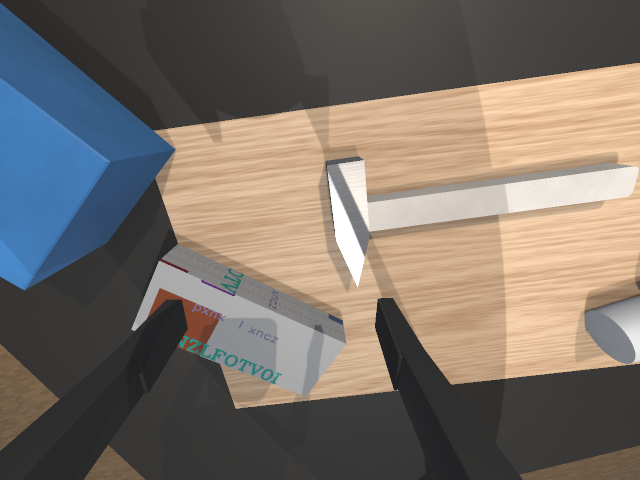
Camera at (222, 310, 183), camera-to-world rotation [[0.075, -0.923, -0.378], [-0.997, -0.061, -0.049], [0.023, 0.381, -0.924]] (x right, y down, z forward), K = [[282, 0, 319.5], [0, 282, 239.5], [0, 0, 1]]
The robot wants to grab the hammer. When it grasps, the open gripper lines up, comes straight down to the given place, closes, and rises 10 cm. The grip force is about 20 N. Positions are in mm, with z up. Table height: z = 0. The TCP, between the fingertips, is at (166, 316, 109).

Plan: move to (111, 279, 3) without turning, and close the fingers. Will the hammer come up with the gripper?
No
